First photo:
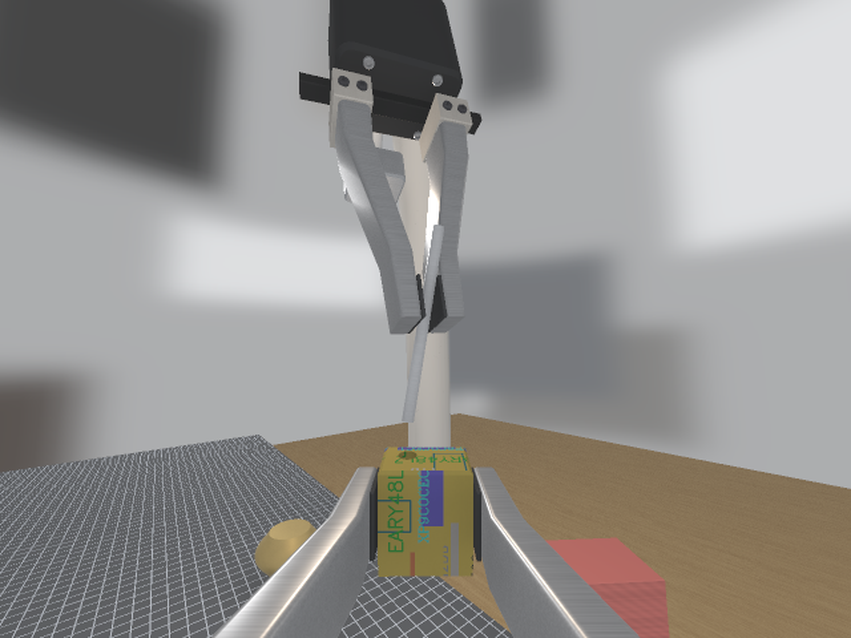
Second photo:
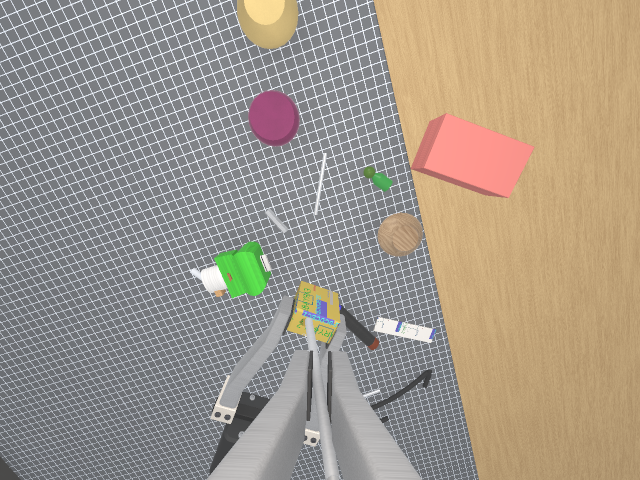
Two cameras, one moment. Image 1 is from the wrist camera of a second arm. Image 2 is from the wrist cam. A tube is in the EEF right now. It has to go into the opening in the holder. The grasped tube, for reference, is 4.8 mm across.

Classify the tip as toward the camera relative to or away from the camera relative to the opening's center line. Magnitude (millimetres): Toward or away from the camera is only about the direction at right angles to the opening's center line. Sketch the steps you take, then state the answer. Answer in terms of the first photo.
The first photo: tip at (407, 420), opening at (407, 455)
The second photo: tip at (308, 320), opening at (305, 322)
Let g be the gap along the axis, d the offset away from the first photo's camera, and s the offset to the right in the first photo
s ≈ 0.0 mm
In the first photo it looks 12.4 mm out along the axis: 0.91 g + 0.41 d = 12.4
In the second photo it looks -1.2 mm out along the axis: 0.65 g - 0.74 d + 0.15 s = -1.2
Solving: g = 9.2 mm, d = 9.7 mm
=> away, 9.7 mm
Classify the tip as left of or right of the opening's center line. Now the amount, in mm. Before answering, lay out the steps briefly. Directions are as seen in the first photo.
Tip at (407, 420), opening at (407, 455)
Gap along the axis ≈ 9.3 mm
Pushed straight in, it lands at (407, 444)
Its miss has a component of 0.1 px right
Scale that way ≈ 2.65 px/mm
Offset = 0.1 / 2.65 = 0.0 mm
=> 0.0 mm
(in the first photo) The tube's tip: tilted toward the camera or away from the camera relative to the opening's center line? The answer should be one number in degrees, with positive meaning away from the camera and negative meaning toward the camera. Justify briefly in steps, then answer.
If it were straight, the tube would be seen about 71° from end-on
It's seen about 74° from end-on
Its back end leans 74 - 71 = 3° away from the camera, so its tip points toward the camera
=> -3
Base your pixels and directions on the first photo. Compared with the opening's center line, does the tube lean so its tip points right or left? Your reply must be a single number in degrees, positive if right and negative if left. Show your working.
Tip at (407, 420)
50 mm back along its center line: (427, 295)
If it were straight, that would be at (407, 293)
The difference has a component of 20.3 px right
At about 2.54 px/mm, that's 20.3 / 2.54 = 8.0 mm
Its back end leans asin(8.0 / 50) = 9° that way, so its tip points left
=> -9
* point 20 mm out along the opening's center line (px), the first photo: (407, 400)
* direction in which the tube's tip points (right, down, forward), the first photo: [-0.16, 0.99, -0.03]
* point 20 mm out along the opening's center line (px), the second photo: (302, 345)
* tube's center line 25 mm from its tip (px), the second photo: (313, 352)
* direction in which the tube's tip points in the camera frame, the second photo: [-0.14, -0.37, 0.92]
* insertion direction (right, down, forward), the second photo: [0.02, -0.37, 0.93]
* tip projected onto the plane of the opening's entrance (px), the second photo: (309, 311)
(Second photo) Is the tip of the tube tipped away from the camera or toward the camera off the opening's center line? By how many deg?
away, 1 degree
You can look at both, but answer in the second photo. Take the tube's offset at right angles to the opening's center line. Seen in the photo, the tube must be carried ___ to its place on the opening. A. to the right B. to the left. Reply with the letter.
B
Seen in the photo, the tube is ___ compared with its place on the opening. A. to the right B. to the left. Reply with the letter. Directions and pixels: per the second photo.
A
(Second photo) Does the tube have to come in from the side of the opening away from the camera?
No
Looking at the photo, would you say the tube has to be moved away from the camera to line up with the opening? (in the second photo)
Yes
